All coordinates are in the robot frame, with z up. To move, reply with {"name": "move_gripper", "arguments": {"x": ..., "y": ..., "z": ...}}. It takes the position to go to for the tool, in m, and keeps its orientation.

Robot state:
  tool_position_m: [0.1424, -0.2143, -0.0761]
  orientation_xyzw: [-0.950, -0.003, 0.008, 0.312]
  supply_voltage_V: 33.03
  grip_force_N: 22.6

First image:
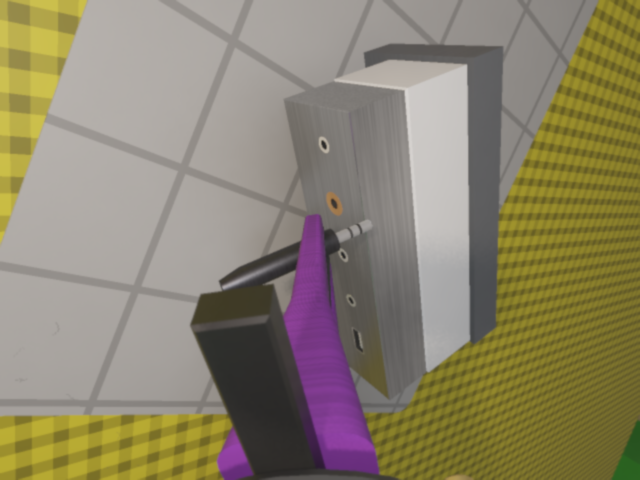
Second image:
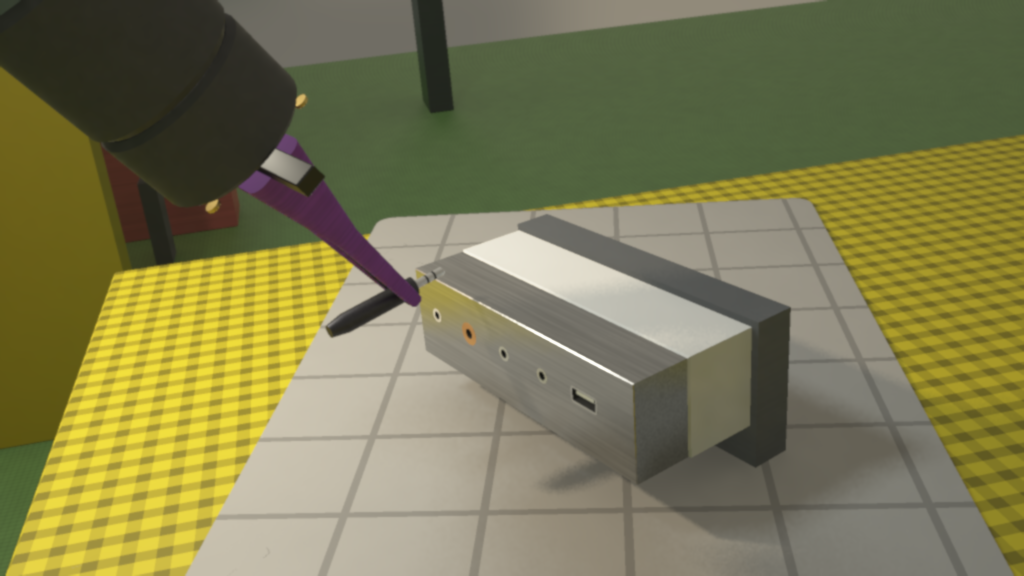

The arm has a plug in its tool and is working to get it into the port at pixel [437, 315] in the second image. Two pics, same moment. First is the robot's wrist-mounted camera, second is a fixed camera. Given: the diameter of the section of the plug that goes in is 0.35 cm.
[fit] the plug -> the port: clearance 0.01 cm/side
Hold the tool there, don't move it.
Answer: {"name": "move_gripper", "arguments": {"x": 0.1424, "y": -0.2143, "z": -0.0761}}
